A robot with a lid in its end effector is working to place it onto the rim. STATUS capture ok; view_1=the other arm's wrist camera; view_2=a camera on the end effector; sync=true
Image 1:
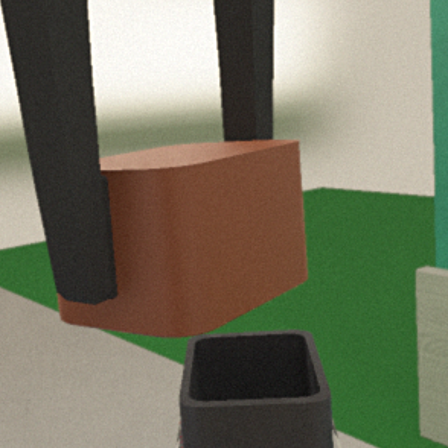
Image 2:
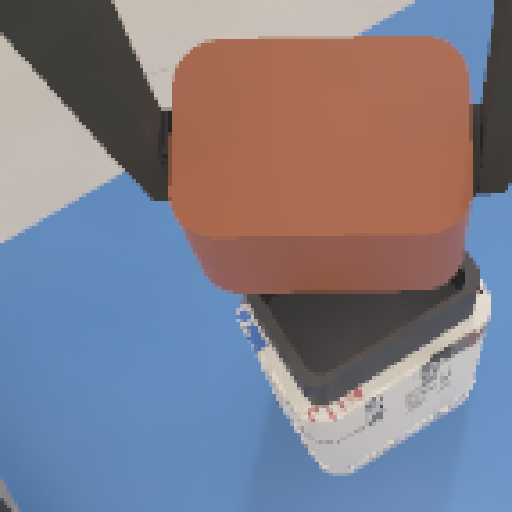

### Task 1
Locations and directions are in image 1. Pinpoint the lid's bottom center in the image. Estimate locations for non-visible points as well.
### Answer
(189, 296)
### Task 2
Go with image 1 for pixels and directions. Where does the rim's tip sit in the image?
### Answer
(251, 363)
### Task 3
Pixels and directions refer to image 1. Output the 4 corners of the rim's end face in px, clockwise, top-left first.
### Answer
(188, 335), (310, 328), (333, 401), (177, 408)
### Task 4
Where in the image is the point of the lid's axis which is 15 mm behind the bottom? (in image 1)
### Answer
(181, 206)
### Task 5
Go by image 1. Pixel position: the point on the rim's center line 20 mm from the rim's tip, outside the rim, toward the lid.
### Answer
(243, 243)
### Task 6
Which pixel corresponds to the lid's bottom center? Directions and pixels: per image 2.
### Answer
(331, 203)
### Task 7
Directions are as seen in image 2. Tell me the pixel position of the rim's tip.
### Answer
(361, 280)
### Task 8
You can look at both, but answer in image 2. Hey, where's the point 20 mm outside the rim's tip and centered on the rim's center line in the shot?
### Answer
(356, 237)
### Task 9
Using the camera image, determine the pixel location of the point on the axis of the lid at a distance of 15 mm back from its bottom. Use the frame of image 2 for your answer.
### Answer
(325, 161)
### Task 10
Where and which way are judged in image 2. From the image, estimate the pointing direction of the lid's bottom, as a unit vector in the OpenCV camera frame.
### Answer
[0.01, 0.25, 0.97]
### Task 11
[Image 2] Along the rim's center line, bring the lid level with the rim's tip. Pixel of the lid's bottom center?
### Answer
(335, 229)
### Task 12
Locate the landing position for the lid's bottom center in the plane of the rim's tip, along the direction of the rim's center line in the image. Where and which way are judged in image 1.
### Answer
(194, 364)
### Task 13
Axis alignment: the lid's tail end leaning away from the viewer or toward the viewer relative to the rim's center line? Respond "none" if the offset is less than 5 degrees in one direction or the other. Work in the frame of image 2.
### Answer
none
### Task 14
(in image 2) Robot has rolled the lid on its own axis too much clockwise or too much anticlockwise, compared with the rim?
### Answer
clockwise
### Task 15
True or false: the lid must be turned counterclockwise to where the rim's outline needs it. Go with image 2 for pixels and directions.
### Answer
True
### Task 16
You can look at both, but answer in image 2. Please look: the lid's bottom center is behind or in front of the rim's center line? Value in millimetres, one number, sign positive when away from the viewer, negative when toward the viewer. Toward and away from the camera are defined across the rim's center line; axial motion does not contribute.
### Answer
8.9
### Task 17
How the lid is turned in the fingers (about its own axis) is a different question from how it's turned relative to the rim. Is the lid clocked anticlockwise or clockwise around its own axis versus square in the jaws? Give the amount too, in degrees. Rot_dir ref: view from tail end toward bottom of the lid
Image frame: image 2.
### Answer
0.0 degrees
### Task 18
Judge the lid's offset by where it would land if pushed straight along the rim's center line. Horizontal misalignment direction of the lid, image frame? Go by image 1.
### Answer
left
